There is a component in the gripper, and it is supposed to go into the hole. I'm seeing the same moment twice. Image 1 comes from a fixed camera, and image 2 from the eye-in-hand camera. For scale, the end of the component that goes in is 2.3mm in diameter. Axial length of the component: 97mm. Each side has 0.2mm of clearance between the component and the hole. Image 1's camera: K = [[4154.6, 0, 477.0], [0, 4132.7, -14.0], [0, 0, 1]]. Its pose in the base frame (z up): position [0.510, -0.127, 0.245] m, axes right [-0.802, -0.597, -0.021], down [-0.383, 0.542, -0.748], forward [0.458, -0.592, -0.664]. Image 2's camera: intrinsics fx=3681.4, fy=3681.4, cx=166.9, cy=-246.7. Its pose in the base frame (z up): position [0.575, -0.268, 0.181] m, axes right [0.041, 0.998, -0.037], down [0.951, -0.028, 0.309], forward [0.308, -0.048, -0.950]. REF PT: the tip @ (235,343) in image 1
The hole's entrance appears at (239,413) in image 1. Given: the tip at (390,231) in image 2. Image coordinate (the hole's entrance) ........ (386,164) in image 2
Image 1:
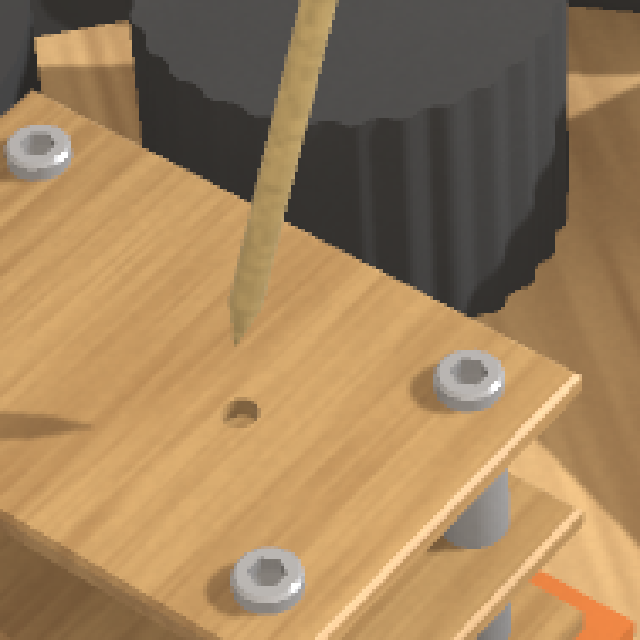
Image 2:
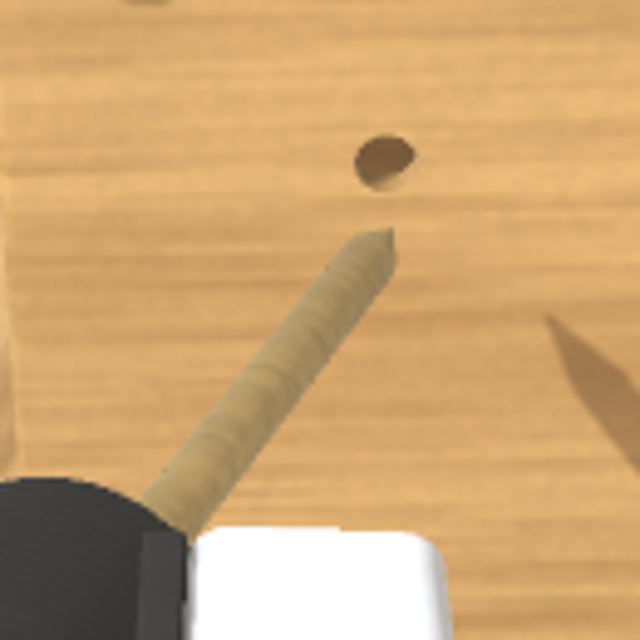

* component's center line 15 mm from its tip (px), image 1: (279,161)
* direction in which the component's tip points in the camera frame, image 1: [-0.22, 0.83, 0.51]
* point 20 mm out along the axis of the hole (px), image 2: (397,387)
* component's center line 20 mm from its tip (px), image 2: (243,420)
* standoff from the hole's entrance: 7.0 mm
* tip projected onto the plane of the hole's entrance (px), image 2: (386,159)
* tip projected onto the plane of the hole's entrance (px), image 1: (241,414)
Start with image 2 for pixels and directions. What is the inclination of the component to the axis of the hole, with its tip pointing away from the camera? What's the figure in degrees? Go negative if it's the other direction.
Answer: 6
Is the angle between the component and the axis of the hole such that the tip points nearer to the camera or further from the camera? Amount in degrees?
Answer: further, 6°
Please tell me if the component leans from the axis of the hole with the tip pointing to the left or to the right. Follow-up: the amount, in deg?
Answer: right, 16°
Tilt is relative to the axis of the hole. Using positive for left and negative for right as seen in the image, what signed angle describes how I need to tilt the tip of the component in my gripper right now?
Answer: 16°
